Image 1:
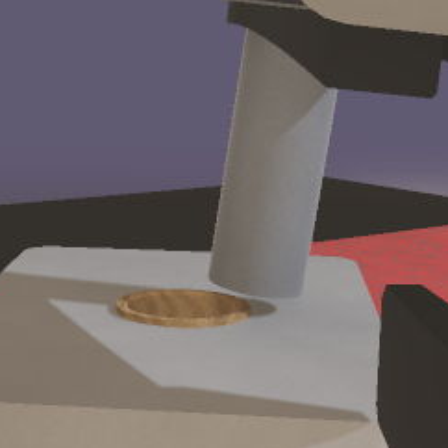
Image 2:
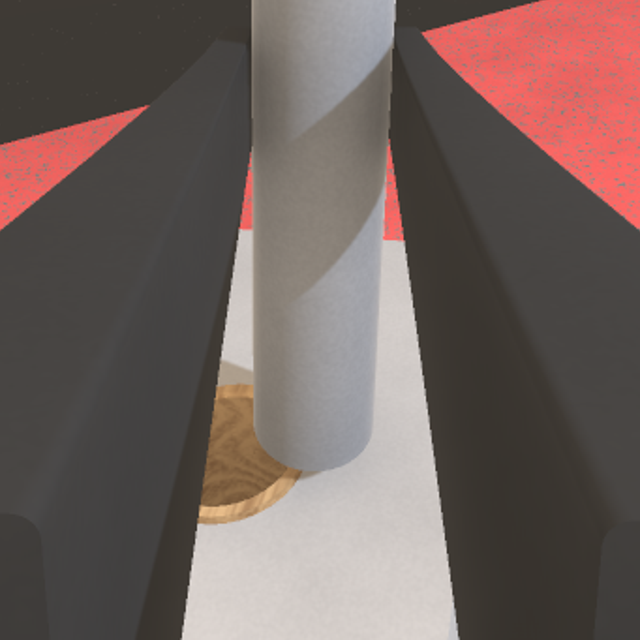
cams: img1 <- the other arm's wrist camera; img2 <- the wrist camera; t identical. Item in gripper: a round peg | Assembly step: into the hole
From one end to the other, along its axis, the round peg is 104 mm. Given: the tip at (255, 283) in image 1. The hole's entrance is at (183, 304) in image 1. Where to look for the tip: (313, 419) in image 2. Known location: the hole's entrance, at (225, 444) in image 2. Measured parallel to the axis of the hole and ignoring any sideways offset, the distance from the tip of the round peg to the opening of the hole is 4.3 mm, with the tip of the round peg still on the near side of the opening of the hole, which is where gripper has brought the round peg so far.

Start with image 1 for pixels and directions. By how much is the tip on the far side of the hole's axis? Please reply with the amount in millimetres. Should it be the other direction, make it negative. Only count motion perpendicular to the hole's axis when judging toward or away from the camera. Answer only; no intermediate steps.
3.6
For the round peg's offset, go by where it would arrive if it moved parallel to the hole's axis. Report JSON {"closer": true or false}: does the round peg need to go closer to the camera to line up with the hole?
{"closer": true}
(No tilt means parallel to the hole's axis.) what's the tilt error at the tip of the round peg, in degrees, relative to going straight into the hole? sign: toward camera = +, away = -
-2°
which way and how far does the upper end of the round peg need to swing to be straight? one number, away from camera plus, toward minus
+2°
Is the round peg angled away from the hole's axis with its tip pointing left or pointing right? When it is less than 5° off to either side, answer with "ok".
left
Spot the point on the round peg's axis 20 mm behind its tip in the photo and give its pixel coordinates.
(269, 196)
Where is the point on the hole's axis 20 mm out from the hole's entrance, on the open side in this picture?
(185, 214)
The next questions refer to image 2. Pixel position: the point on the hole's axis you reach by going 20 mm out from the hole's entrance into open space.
(211, 349)
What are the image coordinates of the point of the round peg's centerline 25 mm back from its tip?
(316, 303)
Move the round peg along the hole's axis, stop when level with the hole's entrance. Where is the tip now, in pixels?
(315, 439)
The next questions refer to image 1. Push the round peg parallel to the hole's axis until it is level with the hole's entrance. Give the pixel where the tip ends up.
(254, 302)
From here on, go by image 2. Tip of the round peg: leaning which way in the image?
Left
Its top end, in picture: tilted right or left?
right
